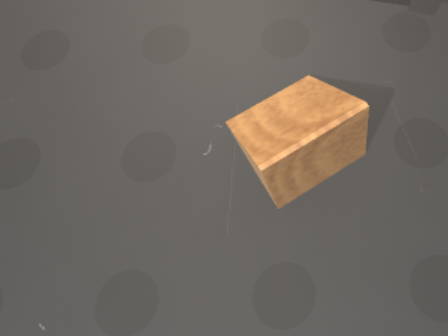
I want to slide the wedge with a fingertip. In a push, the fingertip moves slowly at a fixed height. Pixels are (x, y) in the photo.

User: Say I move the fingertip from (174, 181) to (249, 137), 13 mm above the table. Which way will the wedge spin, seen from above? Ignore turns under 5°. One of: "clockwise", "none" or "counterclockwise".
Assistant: clockwise
